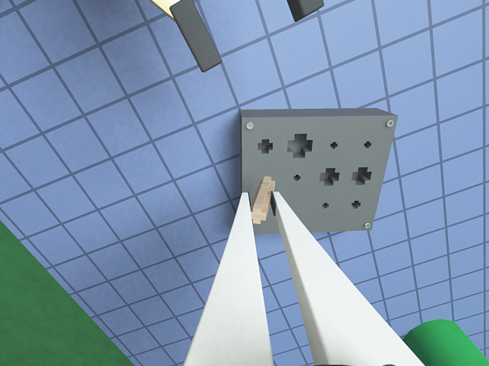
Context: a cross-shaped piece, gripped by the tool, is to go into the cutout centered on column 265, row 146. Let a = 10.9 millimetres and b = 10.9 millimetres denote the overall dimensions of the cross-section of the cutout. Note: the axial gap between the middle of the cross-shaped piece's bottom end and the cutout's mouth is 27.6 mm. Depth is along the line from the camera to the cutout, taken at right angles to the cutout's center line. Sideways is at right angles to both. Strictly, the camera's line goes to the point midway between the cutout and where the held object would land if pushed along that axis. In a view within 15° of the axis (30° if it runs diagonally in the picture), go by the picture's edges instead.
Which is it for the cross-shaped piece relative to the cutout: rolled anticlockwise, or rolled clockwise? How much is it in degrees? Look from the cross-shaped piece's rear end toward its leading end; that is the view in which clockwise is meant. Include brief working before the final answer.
Across its leading end, its midline runs from (260, 182) to (275, 183)
Matched to the cutout, that would run from (260, 182) to (275, 183)
So it's rolled about 0°
Answer: 0°
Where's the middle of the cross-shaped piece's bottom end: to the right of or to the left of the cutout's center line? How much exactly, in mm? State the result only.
left, 7.3 mm
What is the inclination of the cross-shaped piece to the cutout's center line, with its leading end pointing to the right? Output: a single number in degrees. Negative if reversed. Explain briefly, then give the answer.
Leading end at (267, 183)
30 mm back along its center line: (260, 205)
If it were straight, that would be at (274, 205)
The difference has a component of 14.1 px to the left
At about 1.75 px/mm, that's 14.1 / 1.75 = 8.1 mm
Its rear end leans asin(8.1 / 30) = 16° that way, so its leading end points to the right
Answer: +16
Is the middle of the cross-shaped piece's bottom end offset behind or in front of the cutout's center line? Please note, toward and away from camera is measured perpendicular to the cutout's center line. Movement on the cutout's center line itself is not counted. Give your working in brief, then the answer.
Leading end at (267, 183), cutout at (265, 146)
Gap along the axis ≈ 27.6 mm
Pushed straight in, it lands at (262, 167)
Its miss has a component of 18.8 px away from the viewer
Scale that way ≈ 1.25 px/mm
Offset = 18.8 / 1.25 = 15.0 mm
Answer: behind
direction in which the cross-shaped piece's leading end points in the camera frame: [0.22, -0.44, 0.87]
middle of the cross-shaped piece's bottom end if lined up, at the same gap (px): (270, 159)
